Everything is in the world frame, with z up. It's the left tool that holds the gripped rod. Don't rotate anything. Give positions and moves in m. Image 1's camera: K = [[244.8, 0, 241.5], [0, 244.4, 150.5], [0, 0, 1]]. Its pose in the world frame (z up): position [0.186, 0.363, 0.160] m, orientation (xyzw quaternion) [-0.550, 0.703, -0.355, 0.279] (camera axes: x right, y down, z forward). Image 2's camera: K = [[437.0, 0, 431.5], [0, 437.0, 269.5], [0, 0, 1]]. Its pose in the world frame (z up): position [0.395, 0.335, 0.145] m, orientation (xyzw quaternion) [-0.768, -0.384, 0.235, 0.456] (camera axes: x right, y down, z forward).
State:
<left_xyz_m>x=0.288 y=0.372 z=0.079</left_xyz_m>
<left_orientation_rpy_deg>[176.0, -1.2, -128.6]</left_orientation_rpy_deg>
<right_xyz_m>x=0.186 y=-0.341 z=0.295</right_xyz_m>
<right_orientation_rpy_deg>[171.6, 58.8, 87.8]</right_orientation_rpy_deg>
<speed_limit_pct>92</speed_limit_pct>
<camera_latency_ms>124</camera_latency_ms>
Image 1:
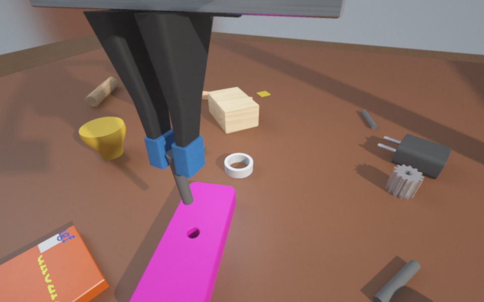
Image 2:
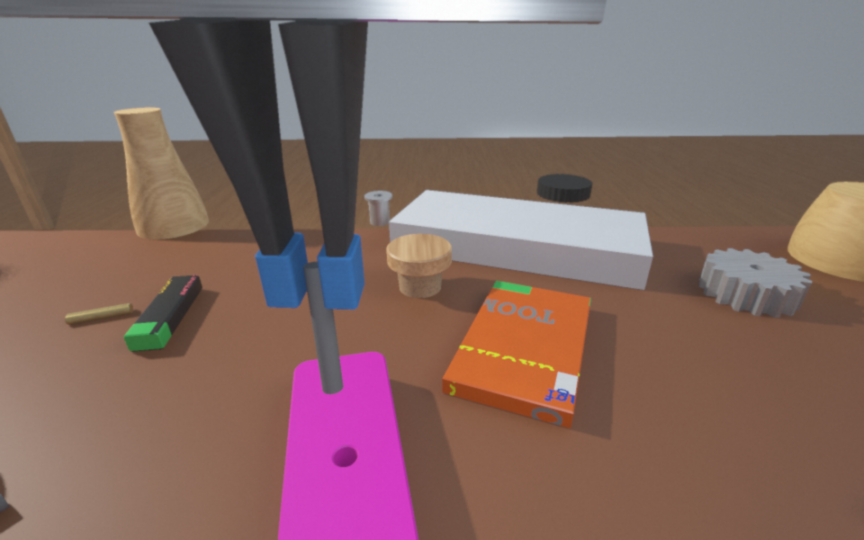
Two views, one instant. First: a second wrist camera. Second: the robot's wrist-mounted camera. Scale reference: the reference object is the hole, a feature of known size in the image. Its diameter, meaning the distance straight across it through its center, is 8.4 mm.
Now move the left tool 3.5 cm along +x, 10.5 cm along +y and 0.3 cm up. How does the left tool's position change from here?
x=0.035 y=0.105 z=0.003

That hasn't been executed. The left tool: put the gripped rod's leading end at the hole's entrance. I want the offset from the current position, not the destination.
x=0.000 y=0.001 z=-0.032
